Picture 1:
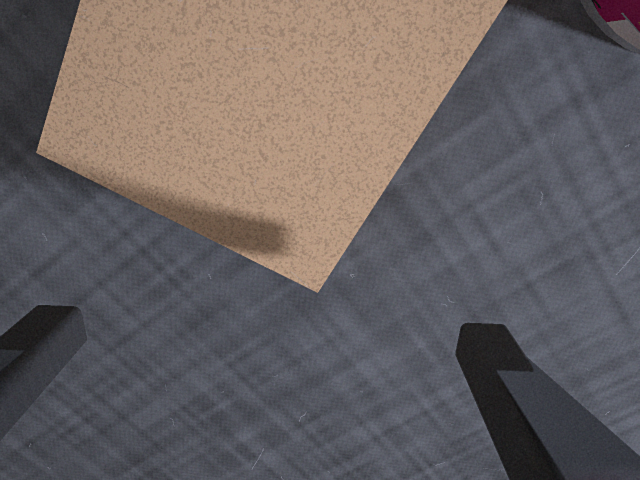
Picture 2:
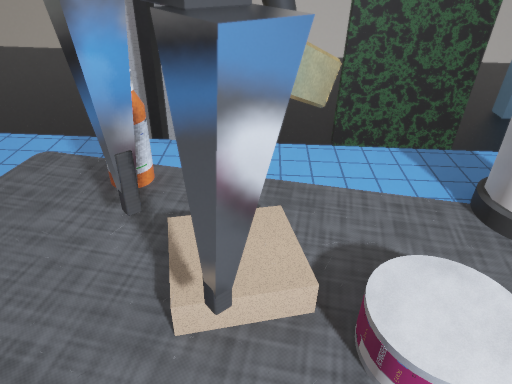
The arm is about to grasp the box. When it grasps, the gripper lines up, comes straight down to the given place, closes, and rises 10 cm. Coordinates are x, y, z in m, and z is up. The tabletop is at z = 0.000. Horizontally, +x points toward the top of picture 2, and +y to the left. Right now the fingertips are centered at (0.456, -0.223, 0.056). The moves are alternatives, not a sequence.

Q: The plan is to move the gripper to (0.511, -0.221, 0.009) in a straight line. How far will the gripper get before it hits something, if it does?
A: About 0.049 m

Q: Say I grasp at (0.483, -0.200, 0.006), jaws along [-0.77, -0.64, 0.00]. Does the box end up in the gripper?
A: No.
